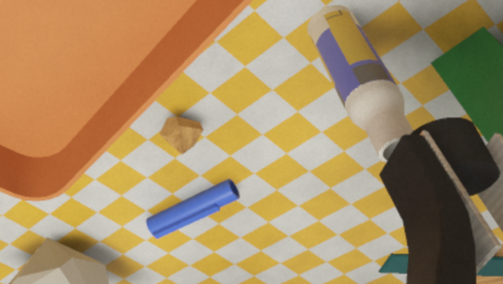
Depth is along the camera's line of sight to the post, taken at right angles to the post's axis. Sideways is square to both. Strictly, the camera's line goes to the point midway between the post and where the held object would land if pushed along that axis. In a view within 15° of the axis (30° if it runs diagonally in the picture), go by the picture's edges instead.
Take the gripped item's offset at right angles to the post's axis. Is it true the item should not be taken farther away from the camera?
No

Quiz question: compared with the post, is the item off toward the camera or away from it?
Toward it

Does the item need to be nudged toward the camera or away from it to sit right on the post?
Away from it

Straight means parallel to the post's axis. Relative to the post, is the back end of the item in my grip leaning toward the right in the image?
No

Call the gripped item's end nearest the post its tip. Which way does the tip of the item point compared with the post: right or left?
Right

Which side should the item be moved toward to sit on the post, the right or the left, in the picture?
left

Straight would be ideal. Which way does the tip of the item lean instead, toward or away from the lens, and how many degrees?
Toward the lens, 5°
